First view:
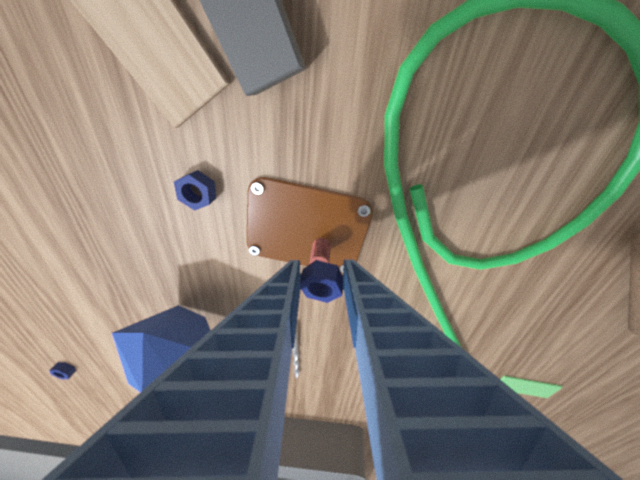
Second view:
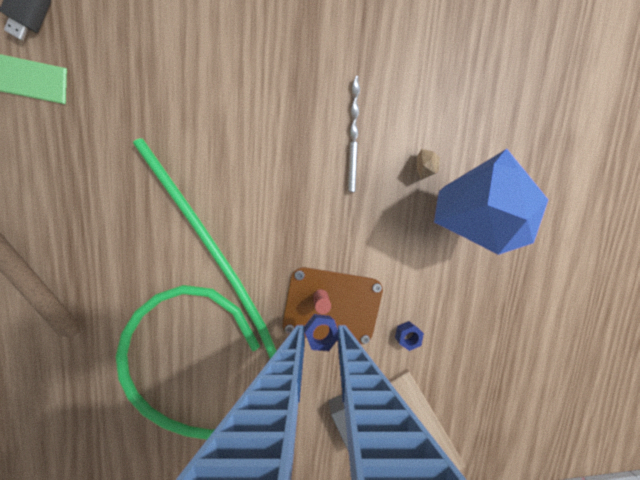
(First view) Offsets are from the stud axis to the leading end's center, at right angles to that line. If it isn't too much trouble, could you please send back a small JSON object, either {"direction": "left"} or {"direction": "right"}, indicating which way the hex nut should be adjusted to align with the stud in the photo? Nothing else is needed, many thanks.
{"direction": "left"}
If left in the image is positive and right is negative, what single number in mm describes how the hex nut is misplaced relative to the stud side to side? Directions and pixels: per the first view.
-2.6 mm
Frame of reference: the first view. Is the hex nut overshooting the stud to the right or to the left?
right
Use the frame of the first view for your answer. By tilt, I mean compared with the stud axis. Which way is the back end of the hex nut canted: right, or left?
It's canted left.
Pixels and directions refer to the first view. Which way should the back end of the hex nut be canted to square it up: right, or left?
It should be canted right.
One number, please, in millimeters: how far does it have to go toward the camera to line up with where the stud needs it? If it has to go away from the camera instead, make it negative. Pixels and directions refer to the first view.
-7.0 mm
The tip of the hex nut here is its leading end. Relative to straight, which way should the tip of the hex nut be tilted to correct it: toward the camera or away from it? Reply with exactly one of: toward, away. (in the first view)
away
